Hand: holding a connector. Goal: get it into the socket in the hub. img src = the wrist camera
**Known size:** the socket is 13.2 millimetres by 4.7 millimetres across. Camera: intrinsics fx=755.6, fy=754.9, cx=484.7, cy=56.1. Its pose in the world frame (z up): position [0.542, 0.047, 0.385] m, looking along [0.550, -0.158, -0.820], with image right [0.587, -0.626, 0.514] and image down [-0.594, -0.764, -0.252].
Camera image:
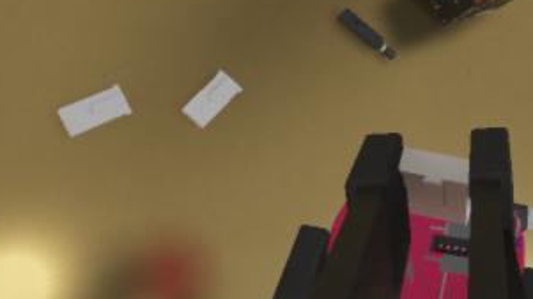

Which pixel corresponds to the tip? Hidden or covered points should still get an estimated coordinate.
(441, 209)
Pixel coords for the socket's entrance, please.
(455, 246)
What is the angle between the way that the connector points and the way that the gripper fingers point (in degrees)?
44
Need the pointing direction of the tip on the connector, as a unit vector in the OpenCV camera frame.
[-0.02, 0.50, 0.87]
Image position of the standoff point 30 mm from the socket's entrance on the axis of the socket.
(446, 206)
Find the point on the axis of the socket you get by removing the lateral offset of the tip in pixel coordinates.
(447, 212)
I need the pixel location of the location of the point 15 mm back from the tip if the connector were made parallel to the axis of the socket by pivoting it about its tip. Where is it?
(434, 185)
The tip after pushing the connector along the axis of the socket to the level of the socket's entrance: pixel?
(449, 243)
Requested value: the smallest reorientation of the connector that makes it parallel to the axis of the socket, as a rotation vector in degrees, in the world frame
[-3, -1, 0]
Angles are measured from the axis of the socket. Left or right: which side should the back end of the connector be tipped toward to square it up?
Left
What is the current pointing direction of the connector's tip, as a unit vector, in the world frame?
[0.17, -0.50, -0.85]
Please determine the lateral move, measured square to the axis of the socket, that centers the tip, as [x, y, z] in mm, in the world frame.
[0.4, -1.3, 1.0]
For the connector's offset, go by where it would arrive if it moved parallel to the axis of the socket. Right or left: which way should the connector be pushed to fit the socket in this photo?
It should be pushed to the right.
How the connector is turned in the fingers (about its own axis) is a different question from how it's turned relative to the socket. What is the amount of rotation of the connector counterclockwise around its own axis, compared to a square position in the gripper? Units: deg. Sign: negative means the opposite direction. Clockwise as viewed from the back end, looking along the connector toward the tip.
-14
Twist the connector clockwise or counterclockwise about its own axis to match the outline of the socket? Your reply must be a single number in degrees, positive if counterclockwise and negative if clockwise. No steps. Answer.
2
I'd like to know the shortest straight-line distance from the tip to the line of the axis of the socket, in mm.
2
